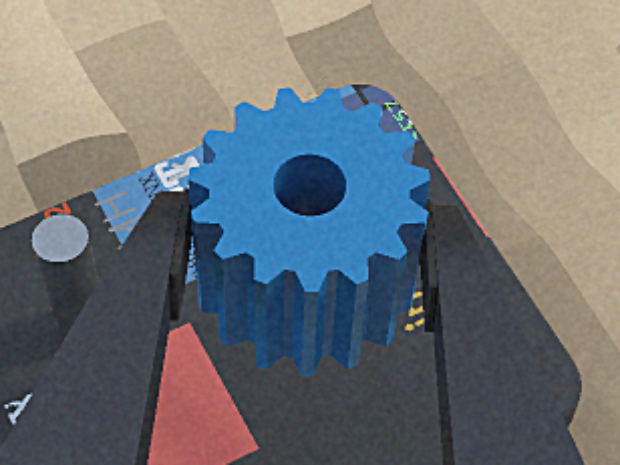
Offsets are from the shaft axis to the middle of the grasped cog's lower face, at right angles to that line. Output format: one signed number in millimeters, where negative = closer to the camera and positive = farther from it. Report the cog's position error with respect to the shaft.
-15

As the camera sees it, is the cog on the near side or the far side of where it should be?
the near side

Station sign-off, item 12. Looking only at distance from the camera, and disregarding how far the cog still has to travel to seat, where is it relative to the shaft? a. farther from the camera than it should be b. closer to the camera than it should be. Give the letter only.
b

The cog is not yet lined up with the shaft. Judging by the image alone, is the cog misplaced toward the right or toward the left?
Toward the right

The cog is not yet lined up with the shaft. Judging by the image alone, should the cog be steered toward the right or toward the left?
Toward the left
